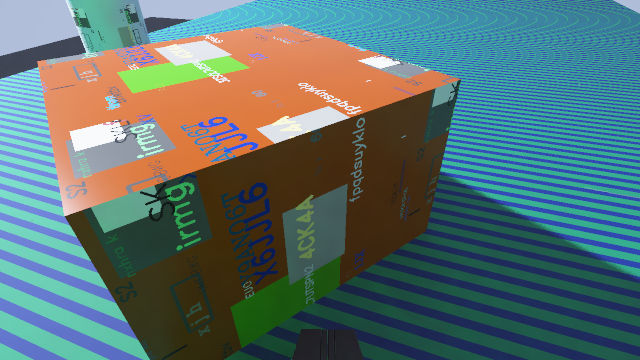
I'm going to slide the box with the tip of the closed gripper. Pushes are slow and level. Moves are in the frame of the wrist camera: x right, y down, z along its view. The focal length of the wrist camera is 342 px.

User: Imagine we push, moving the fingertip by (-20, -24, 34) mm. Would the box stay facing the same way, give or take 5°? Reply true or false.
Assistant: true

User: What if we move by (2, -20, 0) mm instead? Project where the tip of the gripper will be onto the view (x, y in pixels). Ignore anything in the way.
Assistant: (333, 289)

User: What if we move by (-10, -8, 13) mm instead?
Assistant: (303, 308)
